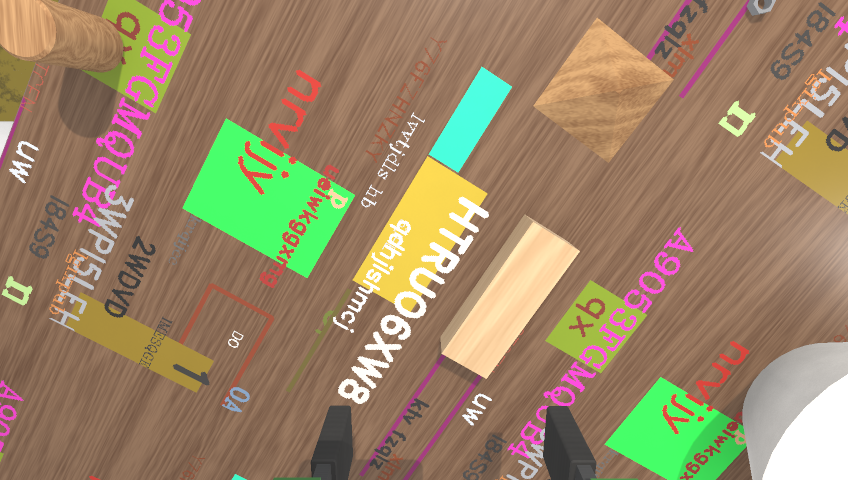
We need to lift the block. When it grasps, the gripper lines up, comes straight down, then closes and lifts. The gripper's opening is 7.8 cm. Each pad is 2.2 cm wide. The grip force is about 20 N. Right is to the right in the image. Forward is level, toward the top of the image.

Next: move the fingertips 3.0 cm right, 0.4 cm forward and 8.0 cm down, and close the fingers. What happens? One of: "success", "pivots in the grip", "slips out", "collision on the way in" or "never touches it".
success
